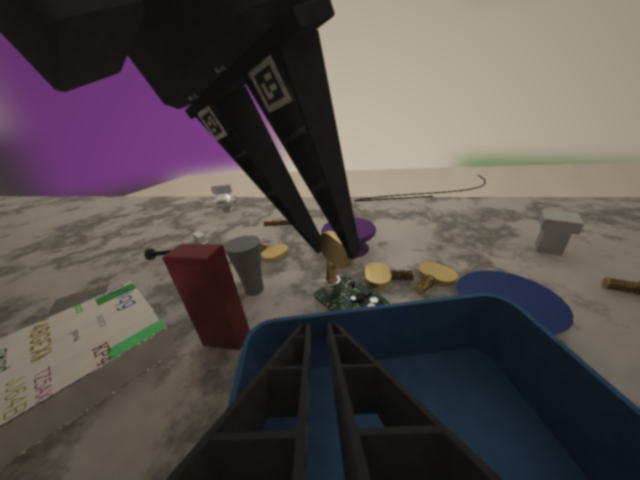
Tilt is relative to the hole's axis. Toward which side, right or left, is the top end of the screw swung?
right
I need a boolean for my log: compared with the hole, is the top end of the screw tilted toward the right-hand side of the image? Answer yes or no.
yes
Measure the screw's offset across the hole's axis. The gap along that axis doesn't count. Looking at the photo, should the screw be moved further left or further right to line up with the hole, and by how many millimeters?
Further right, 1.6 mm
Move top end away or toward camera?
away
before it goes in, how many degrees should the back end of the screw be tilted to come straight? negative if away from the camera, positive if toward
-9°
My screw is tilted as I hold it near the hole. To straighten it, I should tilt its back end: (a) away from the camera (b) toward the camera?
a
